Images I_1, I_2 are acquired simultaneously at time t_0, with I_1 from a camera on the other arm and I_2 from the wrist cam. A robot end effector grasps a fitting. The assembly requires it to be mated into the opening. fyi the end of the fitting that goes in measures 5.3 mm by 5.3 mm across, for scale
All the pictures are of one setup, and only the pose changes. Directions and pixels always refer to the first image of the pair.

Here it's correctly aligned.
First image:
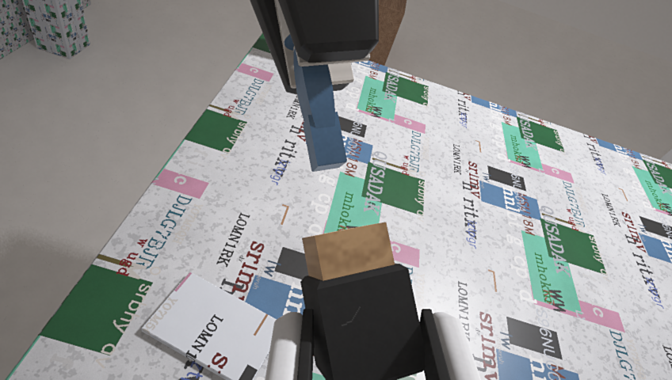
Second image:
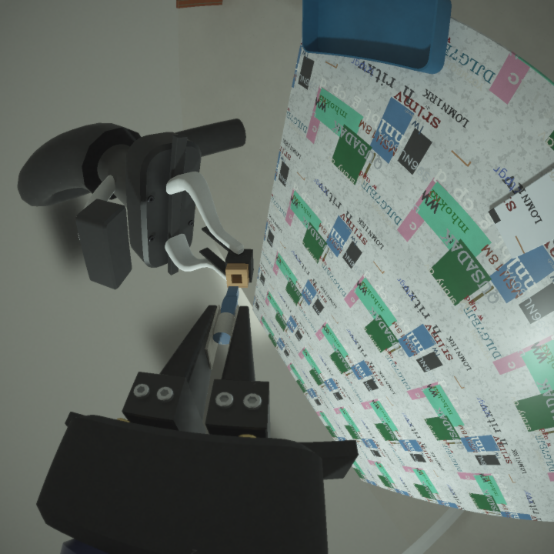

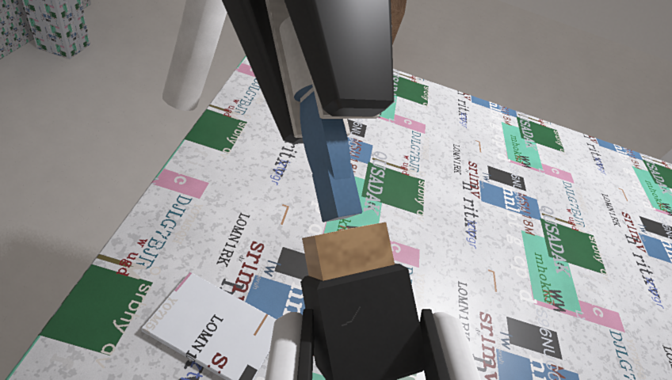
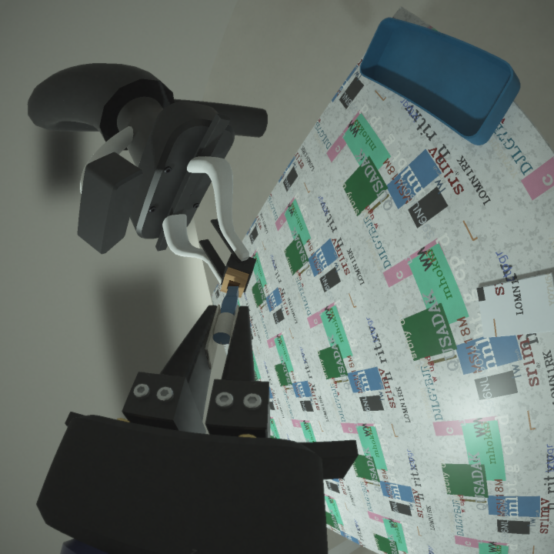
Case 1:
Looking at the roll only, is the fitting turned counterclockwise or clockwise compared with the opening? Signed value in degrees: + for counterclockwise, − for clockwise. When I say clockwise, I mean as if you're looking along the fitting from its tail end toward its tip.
19.4
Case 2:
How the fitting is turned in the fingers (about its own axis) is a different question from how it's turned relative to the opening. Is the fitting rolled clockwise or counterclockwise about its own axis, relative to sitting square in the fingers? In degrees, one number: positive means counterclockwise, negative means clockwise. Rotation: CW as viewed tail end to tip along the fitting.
0.0
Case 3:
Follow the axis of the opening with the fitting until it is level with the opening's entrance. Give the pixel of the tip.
(344, 229)

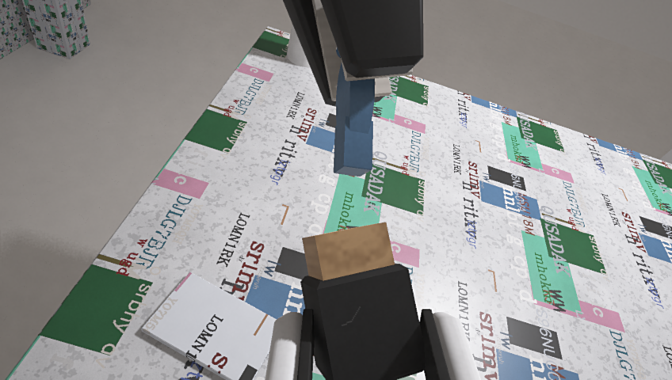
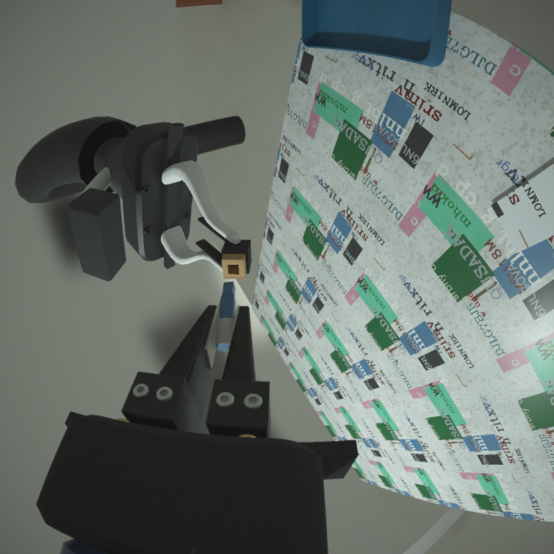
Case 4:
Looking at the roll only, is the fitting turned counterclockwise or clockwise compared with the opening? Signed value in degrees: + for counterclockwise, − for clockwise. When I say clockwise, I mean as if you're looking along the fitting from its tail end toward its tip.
5.7
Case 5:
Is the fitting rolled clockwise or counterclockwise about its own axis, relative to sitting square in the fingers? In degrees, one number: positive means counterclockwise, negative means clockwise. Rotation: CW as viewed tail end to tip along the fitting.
5.2
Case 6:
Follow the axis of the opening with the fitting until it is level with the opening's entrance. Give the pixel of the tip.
(363, 226)

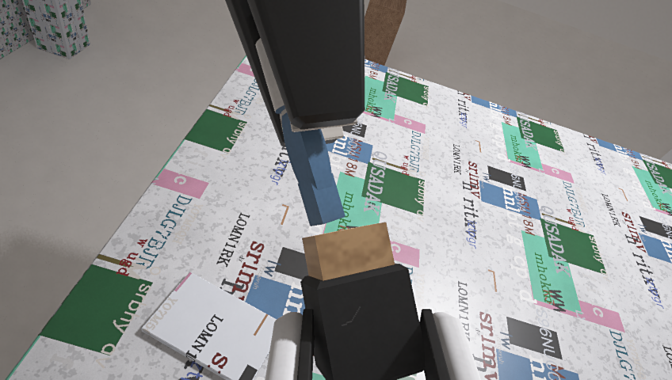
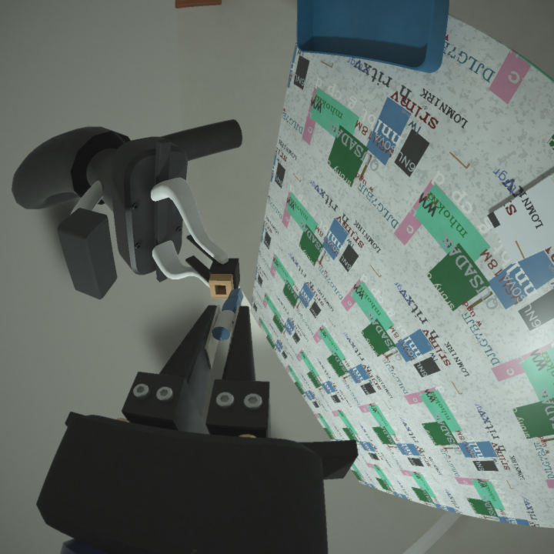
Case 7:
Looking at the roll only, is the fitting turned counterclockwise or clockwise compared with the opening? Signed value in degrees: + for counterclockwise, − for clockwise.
17.3
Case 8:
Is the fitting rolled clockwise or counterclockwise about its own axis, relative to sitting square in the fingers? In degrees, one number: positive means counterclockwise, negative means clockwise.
17.1
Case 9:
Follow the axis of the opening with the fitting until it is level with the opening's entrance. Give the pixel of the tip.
(329, 232)
